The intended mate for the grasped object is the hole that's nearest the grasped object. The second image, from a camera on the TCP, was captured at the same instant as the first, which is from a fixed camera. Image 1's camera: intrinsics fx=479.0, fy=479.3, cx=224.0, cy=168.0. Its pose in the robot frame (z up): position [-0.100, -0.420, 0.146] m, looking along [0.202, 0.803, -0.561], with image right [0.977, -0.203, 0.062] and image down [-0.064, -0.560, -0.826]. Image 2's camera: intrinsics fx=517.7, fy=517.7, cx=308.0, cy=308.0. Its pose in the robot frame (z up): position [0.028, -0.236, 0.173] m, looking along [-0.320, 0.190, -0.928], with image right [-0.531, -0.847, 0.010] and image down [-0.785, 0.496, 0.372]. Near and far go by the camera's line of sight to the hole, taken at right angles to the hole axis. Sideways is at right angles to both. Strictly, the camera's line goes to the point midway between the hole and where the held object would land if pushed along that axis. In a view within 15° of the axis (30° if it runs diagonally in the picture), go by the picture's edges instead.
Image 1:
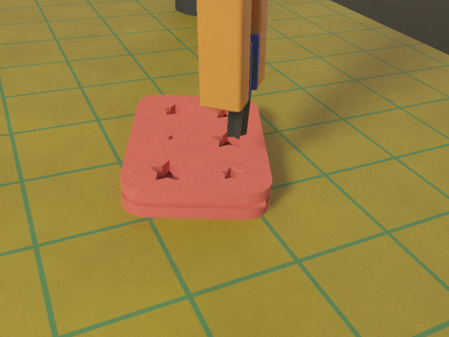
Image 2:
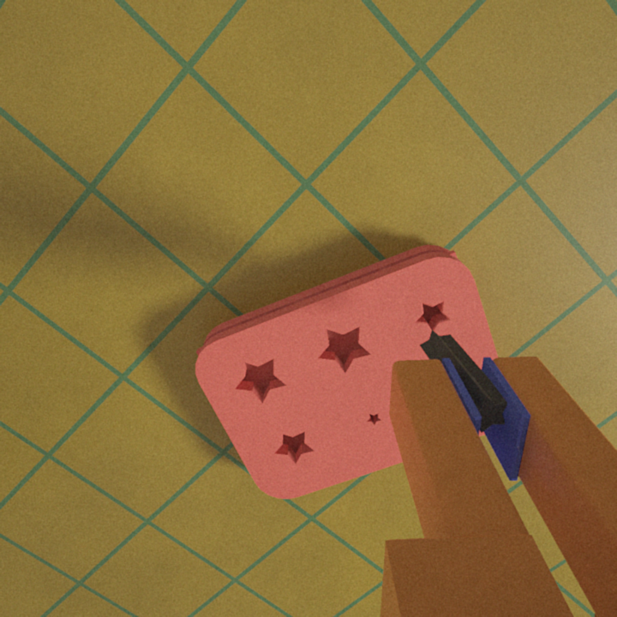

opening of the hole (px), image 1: (231, 173)
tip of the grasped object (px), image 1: (235, 133)
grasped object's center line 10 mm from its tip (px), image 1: (237, 115)
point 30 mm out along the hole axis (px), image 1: (236, 117)
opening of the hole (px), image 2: (432, 315)
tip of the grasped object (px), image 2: (435, 343)
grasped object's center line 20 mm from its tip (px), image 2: (459, 374)
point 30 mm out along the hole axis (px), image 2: (457, 357)
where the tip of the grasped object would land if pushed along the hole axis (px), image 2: (421, 318)
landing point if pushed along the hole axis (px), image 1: (232, 168)

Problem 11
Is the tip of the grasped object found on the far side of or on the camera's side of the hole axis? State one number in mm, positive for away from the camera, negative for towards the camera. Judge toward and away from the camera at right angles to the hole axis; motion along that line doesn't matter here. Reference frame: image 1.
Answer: 3.6

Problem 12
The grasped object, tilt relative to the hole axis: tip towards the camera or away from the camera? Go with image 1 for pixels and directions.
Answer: away

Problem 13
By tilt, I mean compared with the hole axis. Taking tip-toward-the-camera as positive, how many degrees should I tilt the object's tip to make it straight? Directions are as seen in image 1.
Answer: 4 degrees

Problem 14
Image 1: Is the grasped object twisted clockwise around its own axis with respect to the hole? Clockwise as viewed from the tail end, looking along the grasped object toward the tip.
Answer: yes

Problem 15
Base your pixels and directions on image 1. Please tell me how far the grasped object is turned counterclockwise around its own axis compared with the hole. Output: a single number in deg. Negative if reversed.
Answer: -21
